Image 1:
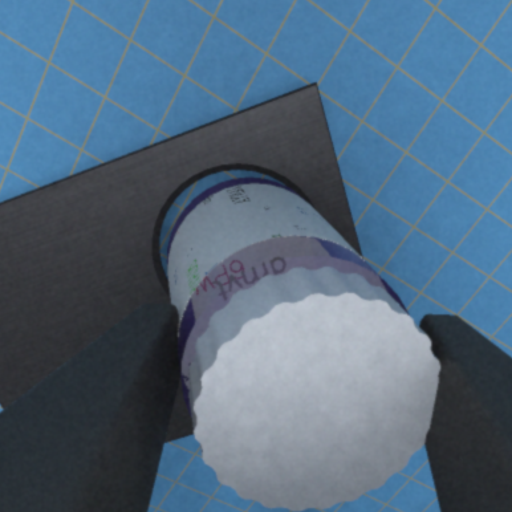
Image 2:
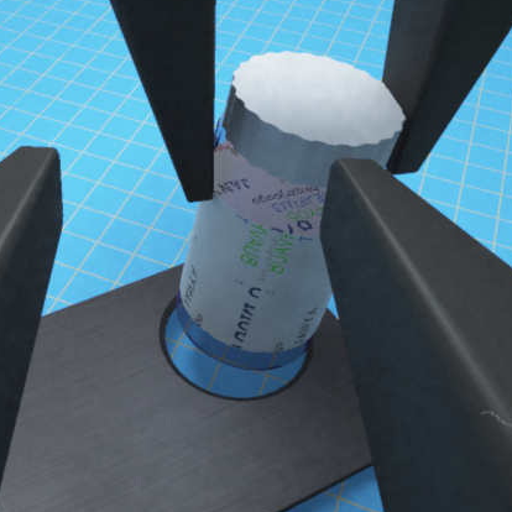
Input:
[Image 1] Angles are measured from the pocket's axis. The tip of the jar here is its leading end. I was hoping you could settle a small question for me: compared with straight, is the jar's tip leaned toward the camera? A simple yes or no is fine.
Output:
No
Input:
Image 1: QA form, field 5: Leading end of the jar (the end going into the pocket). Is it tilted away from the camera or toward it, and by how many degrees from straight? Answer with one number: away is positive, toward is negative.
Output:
2°
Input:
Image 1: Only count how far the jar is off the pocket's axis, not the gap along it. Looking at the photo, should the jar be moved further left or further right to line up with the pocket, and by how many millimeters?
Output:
Further left, 2.1 mm
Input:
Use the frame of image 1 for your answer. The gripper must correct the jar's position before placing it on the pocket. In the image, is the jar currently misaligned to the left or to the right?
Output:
To the right
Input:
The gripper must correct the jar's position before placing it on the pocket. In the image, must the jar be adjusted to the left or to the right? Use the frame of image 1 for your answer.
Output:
To the left
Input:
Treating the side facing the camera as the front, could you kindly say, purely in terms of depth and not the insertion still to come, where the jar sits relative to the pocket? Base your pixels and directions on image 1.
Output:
In front of it
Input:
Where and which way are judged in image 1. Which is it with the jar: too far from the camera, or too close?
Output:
Too close to the camera, 1.1 mm.
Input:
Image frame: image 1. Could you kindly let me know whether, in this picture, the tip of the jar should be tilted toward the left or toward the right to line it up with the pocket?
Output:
The tip should be tilted toward the right.
